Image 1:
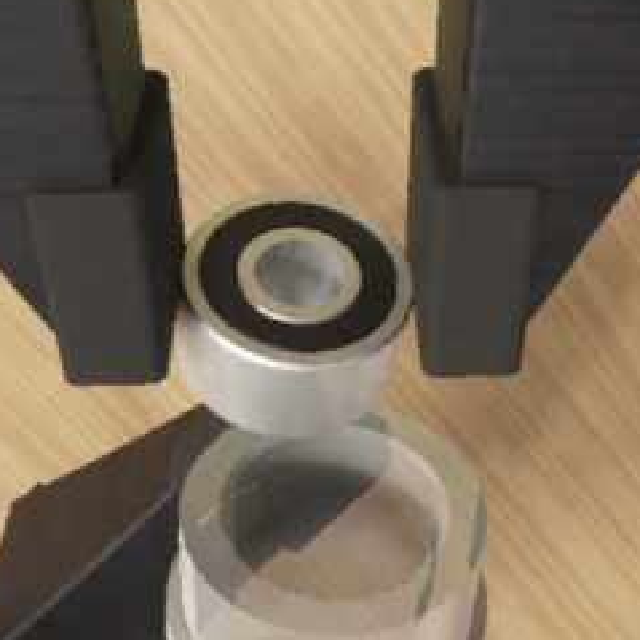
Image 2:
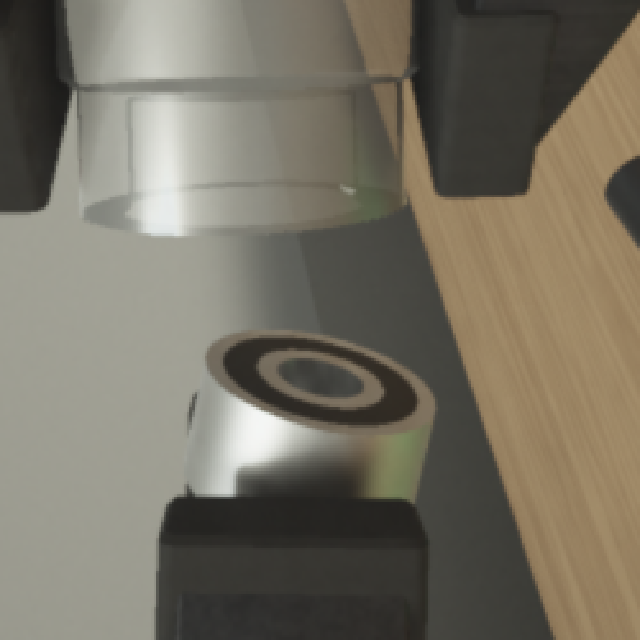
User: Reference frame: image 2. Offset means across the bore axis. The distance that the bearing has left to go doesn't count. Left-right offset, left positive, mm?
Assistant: -6 mm
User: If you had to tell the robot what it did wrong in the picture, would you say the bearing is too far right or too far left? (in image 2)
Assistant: I'd say it's too far right.
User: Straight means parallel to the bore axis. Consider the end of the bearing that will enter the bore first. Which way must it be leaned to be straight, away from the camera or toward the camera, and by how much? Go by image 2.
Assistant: Away from the camera, 5°
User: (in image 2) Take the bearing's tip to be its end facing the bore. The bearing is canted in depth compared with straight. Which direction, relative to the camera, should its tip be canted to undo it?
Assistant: Away from the camera
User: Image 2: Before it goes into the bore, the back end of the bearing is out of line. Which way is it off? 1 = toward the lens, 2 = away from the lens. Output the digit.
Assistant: 2
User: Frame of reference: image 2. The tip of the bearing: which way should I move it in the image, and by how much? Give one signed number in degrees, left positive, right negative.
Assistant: 13°
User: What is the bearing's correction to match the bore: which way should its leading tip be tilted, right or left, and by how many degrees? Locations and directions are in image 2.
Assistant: Left, 13 degrees
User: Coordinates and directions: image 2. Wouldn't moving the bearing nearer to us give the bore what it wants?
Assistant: No
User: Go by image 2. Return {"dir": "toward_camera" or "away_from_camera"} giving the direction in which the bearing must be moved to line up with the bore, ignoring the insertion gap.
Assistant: {"dir": "away_from_camera"}
